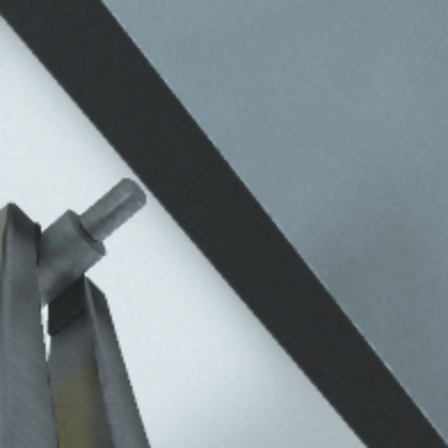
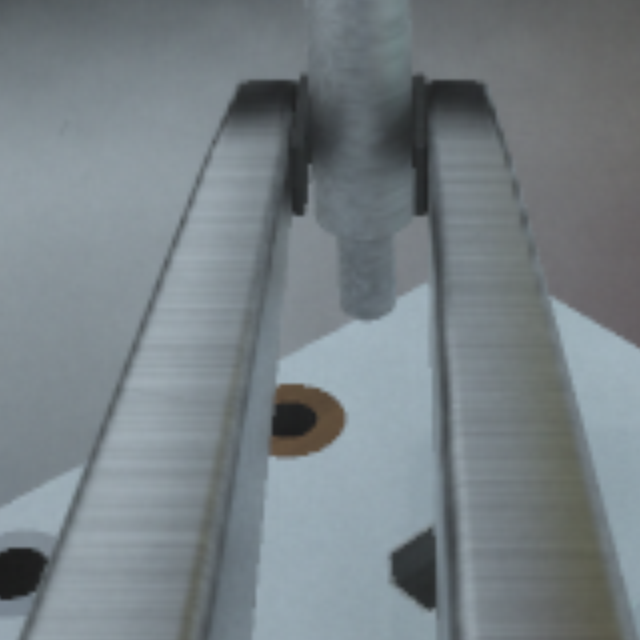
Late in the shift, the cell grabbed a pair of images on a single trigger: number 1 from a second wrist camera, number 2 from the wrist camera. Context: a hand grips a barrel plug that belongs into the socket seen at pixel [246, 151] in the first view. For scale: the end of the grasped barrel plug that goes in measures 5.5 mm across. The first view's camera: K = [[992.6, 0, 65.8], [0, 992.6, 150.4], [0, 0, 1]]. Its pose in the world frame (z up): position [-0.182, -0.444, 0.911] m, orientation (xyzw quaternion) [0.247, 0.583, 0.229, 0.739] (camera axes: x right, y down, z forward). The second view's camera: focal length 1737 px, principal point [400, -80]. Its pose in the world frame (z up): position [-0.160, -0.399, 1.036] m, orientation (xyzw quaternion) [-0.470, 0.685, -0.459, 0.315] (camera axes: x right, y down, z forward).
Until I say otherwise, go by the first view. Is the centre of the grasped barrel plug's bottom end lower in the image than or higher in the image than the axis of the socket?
higher
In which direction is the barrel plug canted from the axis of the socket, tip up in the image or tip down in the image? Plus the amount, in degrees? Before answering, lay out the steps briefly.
Tip at [138, 188]
20 mm back along its center line: [45, 267]
If it were straight, that would be at [43, 265]
The difference has a component of 2.6 px down in the image
At about 6.21 px/mm, that's 2.6 / 6.21 = 0.4 mm
Its tail end leans asin(0.4 / 20) = 1° that way, so its tip points up in the image
=> up, 1°
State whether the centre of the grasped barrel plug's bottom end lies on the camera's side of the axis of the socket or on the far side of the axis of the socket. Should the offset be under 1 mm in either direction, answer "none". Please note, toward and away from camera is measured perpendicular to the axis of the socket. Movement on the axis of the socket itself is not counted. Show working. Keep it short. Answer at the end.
The first view: tip at [138, 188], socket at [246, 151]
The second view: tip at [368, 309], socket at [289, 420]
Let g be the gap along the axis, d the offset away from the first view's camera, and s the offset downward in the first view
s ≈ -6.3 mm
In the first view it looks 16.7 mm out along the axis: 1.0 g - 0.06 d = 16.7
In the second view it looks 9.9 mm out along the axis: 0.78 g + 0.59 d - 0.18 s = 9.9
Solving: g = 16.3 mm, d = -6.7 mm
=> camera's side
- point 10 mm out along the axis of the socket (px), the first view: [198, 190]
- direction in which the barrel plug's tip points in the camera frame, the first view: [0.74, -0.65, -0.20]
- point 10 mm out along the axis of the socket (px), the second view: [286, 338]
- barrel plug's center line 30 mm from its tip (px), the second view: [358, 30]
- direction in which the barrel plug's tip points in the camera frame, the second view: [0.02, 0.92, 0.38]
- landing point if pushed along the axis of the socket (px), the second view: [369, 445]
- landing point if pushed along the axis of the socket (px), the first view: [219, 122]
